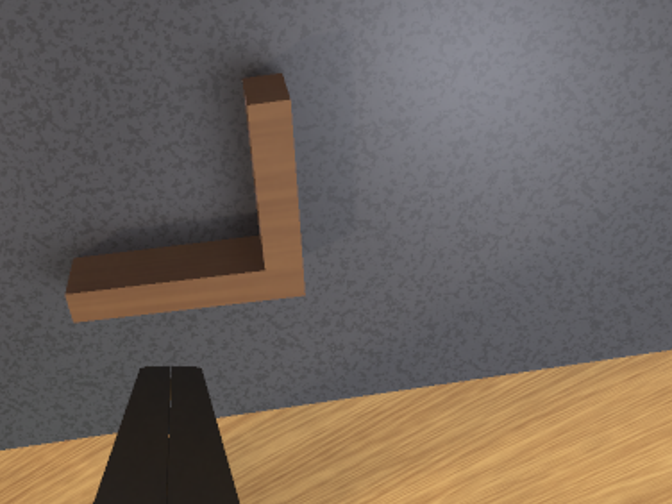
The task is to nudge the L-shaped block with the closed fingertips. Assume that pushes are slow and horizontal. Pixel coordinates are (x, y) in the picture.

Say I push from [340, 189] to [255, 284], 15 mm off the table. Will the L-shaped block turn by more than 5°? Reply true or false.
true
